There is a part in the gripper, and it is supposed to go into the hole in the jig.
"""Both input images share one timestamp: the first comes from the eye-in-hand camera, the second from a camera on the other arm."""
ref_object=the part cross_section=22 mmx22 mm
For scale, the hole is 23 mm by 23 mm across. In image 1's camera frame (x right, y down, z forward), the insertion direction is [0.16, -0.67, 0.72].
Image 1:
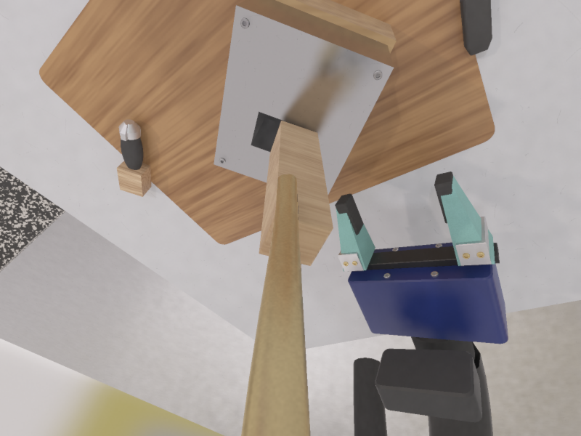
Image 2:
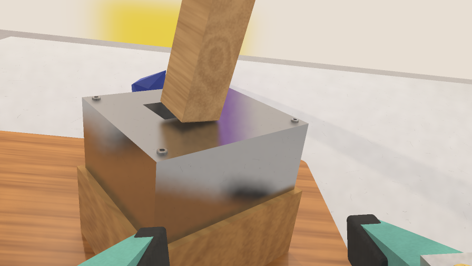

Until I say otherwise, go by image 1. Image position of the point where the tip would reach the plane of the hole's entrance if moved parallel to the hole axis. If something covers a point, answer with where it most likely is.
(293, 140)
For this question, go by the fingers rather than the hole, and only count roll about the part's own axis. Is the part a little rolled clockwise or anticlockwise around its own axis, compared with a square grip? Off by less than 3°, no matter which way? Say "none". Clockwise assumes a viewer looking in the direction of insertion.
clockwise
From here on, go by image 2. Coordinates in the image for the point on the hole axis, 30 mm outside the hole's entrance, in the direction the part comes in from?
(176, 51)
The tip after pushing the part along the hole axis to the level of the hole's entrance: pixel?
(188, 116)
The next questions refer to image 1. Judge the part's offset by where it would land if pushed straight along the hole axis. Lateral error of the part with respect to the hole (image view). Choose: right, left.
Right
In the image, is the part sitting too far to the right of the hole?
Yes
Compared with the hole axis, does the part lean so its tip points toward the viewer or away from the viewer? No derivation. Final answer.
away
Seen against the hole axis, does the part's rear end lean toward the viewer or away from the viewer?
toward
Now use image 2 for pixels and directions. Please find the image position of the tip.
(189, 112)
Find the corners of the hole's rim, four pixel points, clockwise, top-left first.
(142, 104), (179, 99), (203, 113), (164, 119)
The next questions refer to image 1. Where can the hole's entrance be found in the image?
(272, 135)
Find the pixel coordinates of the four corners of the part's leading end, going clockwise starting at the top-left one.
(282, 121), (315, 133), (302, 162), (271, 152)
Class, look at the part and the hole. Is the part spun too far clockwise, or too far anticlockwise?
clockwise
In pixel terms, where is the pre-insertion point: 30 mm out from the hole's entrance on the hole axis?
(261, 162)
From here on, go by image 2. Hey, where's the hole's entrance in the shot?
(172, 108)
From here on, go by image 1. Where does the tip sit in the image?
(293, 142)
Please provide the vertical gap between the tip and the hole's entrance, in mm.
2.5
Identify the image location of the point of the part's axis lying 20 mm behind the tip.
(293, 159)
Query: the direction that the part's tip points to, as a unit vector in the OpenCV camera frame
[0.00, -0.64, 0.77]
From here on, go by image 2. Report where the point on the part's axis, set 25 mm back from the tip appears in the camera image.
(201, 65)
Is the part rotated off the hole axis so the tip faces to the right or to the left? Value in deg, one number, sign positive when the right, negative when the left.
-9
